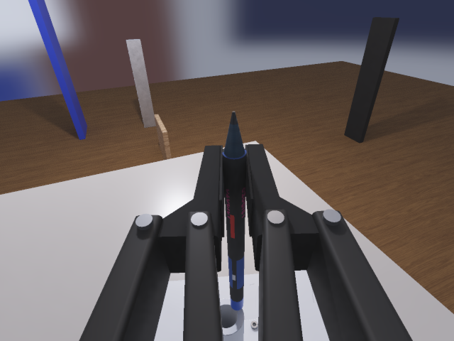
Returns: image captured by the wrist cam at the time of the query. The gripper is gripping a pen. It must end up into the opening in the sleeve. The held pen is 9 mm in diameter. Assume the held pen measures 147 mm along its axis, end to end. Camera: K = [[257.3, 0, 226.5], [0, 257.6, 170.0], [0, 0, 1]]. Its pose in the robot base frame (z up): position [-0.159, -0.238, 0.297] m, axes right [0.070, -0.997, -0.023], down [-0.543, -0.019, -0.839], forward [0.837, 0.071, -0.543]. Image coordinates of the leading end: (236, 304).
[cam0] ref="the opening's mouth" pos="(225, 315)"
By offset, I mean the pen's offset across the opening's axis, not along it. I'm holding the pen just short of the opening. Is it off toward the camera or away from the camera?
It's off away from the camera.
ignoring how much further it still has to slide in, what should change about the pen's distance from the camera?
make it closer
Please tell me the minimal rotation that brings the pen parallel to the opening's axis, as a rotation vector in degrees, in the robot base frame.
[0, 7, 0]
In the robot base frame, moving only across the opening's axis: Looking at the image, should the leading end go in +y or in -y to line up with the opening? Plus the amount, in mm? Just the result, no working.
+y, 7.1 mm
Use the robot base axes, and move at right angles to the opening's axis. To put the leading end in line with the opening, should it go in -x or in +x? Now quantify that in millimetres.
-x, 7.9 mm
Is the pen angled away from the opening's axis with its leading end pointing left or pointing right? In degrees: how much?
Right, 1°
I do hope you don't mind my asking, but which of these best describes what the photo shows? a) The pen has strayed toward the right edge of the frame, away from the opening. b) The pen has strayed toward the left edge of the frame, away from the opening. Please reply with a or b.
a
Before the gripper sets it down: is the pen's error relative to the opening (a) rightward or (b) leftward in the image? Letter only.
a
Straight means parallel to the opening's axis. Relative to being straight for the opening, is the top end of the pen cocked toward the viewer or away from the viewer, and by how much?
Toward the viewer, 7°
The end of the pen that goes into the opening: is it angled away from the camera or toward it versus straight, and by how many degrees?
Away from the camera, 7°
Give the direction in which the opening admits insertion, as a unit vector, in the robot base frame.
[0.00, 0.00, -1.00]
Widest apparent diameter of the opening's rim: 24 px
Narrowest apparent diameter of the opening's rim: 23 px
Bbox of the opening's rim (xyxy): [214, 304, 237, 328]
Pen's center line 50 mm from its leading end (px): (236, 266)
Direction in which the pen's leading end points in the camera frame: [0.03, 0.76, 0.64]
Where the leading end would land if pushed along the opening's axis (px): (236, 304)
